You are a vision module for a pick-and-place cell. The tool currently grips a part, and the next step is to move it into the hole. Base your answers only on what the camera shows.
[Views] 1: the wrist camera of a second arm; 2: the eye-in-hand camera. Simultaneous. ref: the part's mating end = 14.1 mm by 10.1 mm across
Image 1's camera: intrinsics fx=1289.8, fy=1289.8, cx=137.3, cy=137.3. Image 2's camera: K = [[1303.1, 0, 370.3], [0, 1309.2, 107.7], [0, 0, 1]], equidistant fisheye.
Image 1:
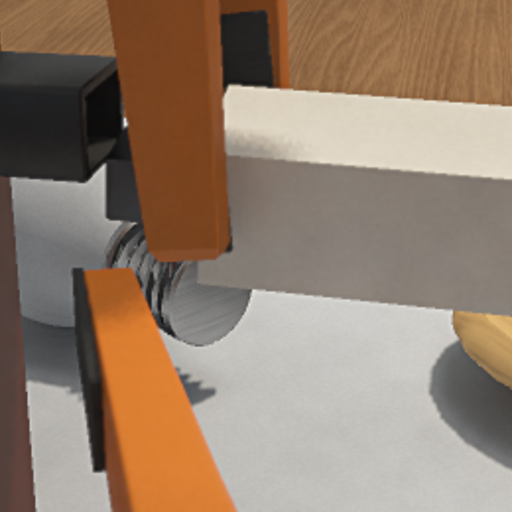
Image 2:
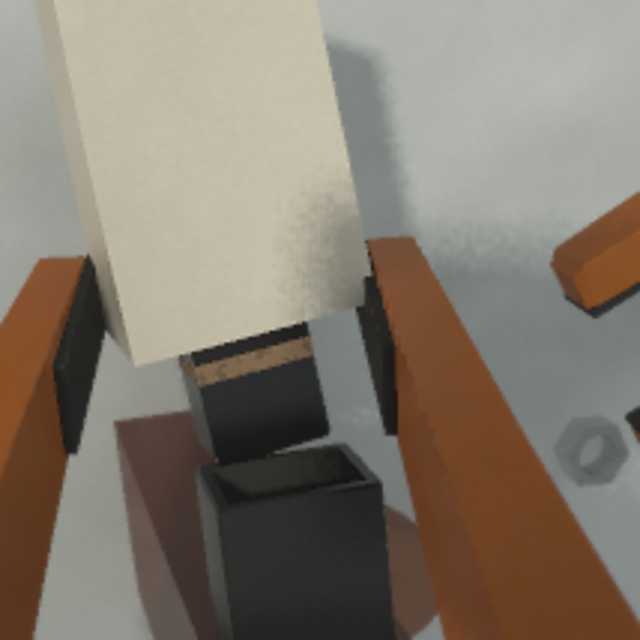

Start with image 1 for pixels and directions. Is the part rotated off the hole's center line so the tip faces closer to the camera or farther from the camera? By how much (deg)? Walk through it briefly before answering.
If it were straight, the part would be seen about 71° from end-on
It's seen about 78° from end-on
Its tail end leans 78 - 71 = 7° farther from the camera, so its tip points closer to the camera
Answer: Closer, 7°
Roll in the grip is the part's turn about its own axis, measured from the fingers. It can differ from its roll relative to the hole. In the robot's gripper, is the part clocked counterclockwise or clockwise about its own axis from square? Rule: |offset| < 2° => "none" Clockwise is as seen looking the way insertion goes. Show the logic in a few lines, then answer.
Across its tip, its midline runs from (115, 142) to (115, 199)
Square in the fingers, that would run from (116, 140) to (113, 201)
So it's rolled about 15° counterclockwise
Answer: Counterclockwise
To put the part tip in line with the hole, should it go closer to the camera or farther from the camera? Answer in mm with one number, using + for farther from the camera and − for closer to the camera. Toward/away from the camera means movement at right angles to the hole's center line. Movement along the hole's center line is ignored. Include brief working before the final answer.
Image 1: tip at (115, 171), hole at (104, 118)
Image 2: tip at (264, 441), hole at (285, 474)
Let g be the gap along the axis, d the offset away from image 1's camera, and s the offset downward in image 1
s ≈ 8.1 mm
In image 1 it looks 2.1 mm out along the axis: 0.94 g + 0.33 d - 0.01 s = 2.1
In image 2 it looks -2.1 mm across the axis (right is positive): -0.99 d + 0.15 s = -2.1
Solving: g = 1.1 mm, d = 3.3 mm
Answer: -3.3
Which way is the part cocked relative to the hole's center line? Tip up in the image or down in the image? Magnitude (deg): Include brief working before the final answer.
Tip at (115, 171)
50 mm back along its center line: (442, 200)
If it were straight, that would be at (442, 195)
The difference has a component of 5.5 px down in the image
At about 6.81 px/mm, that's 5.5 / 6.81 = 0.8 mm
Its tail end leans asin(0.8 / 50) = 1° that way, so its tip points up in the image
Answer: Up, 1°
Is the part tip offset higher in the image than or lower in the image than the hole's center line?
Lower
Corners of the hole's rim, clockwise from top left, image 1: (84, 96), (119, 67), (122, 138), (89, 172)
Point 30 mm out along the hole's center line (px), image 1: (297, 130)
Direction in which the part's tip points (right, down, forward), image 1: [-0.98, -0.08, 0.19]
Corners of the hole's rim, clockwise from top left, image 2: (208, 468), (337, 446), (367, 479), (228, 504)
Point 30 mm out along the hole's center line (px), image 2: (260, 218)
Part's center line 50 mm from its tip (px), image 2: (174, 30)
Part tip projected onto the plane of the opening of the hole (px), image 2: (265, 450)
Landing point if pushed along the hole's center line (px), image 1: (108, 170)
